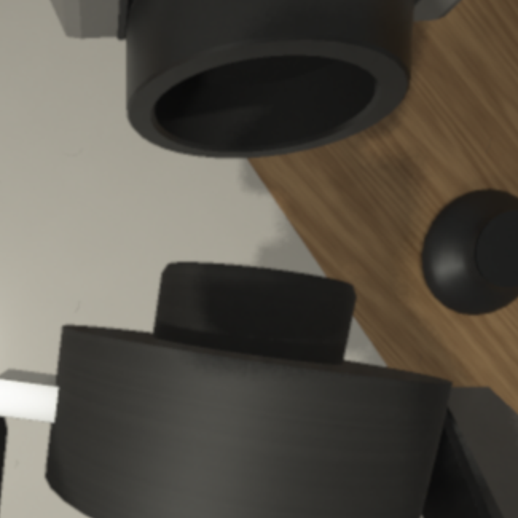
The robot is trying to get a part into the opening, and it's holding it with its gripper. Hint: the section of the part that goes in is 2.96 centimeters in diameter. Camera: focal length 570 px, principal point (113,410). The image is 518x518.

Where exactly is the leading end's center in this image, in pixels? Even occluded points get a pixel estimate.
(257,276)
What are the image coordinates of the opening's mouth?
(260,112)
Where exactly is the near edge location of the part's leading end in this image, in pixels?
(256,266)
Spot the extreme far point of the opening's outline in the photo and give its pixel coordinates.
(259,150)
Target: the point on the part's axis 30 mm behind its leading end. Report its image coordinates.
(224,462)
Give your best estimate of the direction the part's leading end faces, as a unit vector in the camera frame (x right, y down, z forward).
[0.13, -0.98, -0.17]
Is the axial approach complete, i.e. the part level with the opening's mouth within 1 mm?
No
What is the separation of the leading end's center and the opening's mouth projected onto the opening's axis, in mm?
25.1 mm
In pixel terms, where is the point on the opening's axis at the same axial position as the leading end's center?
(256,278)
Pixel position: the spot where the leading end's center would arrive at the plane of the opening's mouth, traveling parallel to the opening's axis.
(260,106)
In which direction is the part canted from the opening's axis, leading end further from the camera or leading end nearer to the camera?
Nearer
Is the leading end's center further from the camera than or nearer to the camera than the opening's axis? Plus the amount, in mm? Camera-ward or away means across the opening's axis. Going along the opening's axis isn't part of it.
Nearer, 2.4 mm
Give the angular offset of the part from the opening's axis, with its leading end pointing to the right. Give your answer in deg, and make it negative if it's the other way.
9
